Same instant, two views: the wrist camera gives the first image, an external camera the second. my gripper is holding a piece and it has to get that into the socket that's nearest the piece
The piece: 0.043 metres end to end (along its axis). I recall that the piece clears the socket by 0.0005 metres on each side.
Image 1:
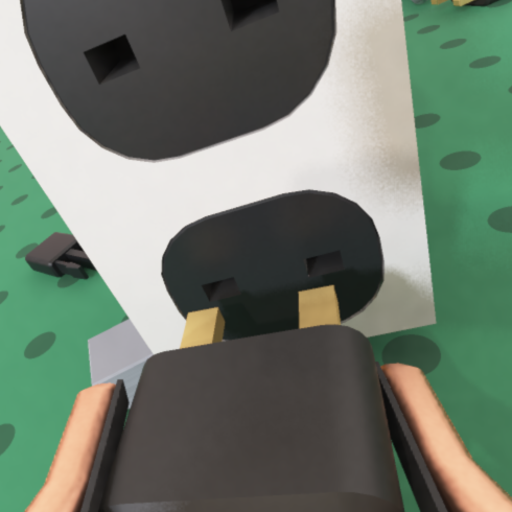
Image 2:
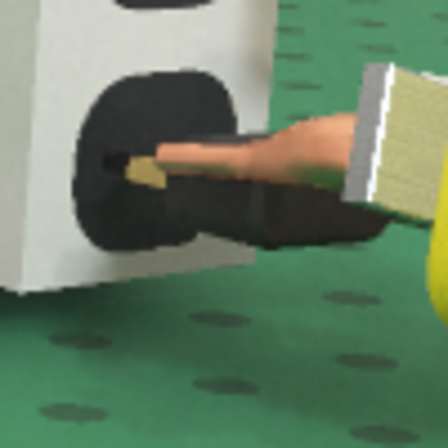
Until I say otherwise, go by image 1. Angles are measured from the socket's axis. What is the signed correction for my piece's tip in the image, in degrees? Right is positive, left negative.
-3°

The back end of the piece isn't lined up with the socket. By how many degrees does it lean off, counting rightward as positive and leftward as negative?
-3°

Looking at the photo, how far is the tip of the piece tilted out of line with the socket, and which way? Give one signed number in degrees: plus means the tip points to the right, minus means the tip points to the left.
3°

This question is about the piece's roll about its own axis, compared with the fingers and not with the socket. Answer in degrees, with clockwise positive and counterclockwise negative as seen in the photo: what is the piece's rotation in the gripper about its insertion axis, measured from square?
-15°

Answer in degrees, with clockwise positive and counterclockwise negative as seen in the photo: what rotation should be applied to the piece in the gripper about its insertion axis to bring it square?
+15°

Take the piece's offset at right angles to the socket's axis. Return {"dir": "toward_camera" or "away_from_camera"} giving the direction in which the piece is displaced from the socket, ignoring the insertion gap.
{"dir": "toward_camera"}

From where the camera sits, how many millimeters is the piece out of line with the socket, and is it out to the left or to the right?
2.3 mm, to the left

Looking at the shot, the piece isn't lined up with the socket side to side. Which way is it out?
Left
